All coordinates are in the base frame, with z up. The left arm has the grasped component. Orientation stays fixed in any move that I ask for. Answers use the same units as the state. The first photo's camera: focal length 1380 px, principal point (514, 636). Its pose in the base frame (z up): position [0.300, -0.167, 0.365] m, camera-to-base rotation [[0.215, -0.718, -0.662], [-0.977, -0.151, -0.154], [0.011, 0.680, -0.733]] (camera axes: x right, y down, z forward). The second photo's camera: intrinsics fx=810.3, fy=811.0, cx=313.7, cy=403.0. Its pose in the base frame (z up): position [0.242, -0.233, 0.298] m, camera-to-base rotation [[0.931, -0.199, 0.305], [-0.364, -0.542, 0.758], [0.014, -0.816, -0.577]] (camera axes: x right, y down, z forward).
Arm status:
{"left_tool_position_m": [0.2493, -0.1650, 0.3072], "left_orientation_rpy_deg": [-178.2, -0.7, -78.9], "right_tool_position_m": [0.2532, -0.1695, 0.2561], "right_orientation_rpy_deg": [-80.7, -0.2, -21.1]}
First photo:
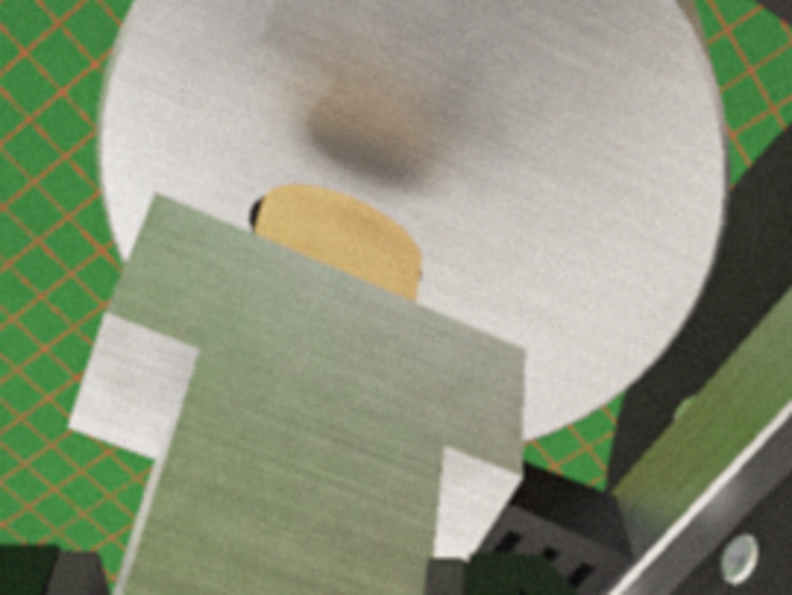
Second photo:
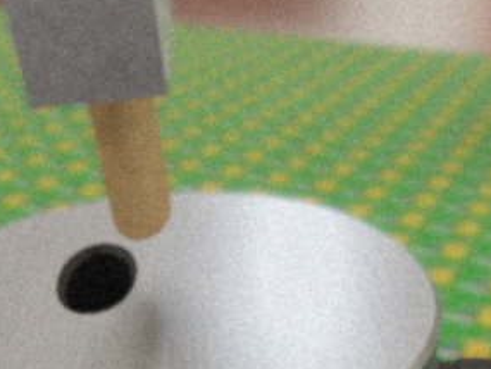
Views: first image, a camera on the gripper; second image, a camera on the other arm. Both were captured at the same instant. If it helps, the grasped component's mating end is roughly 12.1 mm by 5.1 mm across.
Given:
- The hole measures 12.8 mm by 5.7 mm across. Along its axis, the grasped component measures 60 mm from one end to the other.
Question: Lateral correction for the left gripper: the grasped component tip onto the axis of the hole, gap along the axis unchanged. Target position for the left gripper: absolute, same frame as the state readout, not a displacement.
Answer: [0.2446, -0.1645, 0.3071]
